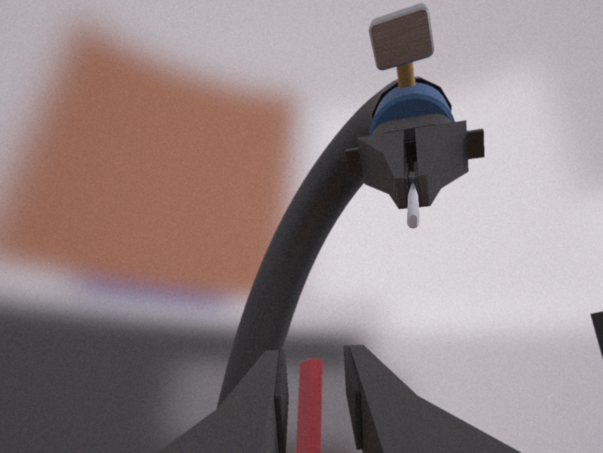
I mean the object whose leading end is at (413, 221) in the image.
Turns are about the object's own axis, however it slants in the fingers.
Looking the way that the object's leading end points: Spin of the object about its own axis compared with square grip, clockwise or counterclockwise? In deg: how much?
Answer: 6.5 degrees counterclockwise

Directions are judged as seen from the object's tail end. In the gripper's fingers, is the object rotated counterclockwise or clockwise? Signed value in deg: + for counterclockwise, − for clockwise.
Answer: +6.5

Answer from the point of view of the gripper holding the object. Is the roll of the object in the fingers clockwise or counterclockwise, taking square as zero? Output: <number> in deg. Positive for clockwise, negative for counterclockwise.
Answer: -6.5
